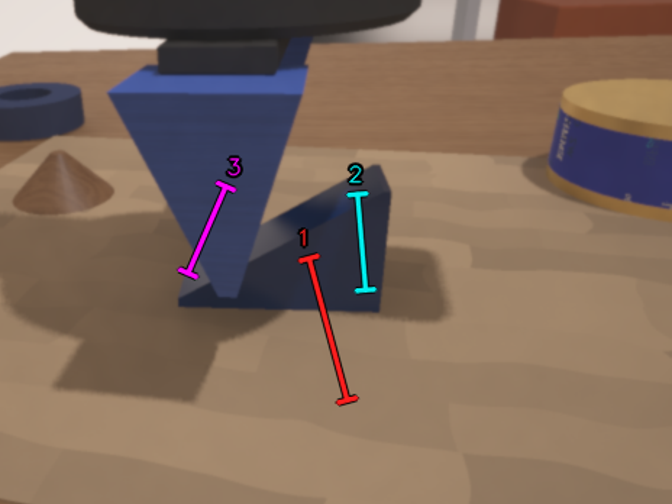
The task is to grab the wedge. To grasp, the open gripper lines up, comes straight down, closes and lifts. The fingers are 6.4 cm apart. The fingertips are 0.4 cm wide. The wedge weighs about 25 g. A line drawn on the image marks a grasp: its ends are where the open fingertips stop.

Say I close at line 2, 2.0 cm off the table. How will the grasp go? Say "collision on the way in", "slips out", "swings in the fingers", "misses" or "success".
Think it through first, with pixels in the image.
Open fingertips: (365, 290) and (357, 194)
Way in: clear.
The fingers overlap it by 1.7 cm from their tips.
Width at the pads: 2.2 cm
Once gripped, the pads press on it head-on.
Weight: about 25 g
Center of mass: (306, 254), 1.6 cm horizontally from the middle of where it's gripped
The pads can hold that.
Answer: success
